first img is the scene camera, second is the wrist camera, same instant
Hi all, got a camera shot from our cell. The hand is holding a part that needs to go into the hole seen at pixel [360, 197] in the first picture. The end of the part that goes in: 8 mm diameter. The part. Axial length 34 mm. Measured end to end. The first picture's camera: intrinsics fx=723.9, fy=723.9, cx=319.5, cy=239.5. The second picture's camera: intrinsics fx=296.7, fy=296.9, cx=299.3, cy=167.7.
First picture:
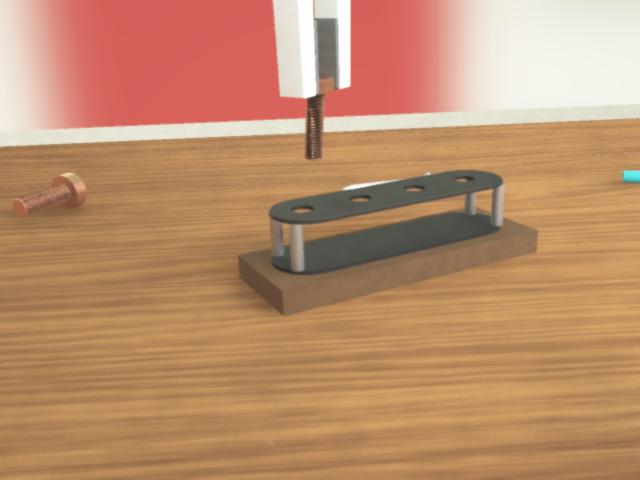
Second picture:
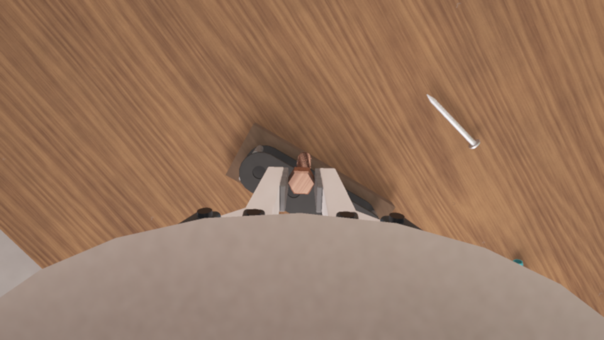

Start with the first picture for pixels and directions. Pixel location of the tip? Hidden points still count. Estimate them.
x=313, y=157

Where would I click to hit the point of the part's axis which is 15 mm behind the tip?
x=314, y=123

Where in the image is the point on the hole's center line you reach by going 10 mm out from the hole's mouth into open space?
x=359, y=173

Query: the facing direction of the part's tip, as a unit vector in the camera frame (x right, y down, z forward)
[-0.04, 0.90, 0.44]

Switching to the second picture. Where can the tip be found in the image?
x=304, y=158

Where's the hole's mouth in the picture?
x=293, y=191

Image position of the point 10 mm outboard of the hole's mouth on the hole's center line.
x=293, y=197

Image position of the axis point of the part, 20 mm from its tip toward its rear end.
x=302, y=171

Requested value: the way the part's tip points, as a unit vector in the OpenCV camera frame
[0.07, -0.39, 0.92]

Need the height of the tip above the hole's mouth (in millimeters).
12

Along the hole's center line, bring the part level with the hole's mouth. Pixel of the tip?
x=304, y=153

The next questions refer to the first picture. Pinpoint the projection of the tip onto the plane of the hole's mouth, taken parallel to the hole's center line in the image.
x=314, y=186

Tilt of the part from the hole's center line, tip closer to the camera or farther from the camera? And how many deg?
6.2° farther

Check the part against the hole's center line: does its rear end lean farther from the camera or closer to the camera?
closer

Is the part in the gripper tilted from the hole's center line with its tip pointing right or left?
left

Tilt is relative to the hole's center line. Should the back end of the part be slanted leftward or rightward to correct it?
It should be slanted leftward.

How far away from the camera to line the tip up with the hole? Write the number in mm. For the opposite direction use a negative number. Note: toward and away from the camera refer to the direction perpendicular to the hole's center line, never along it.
-20

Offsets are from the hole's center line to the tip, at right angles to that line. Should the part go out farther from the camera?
No

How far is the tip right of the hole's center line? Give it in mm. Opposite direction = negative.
-19

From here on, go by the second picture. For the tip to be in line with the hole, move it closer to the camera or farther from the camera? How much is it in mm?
27 mm farther
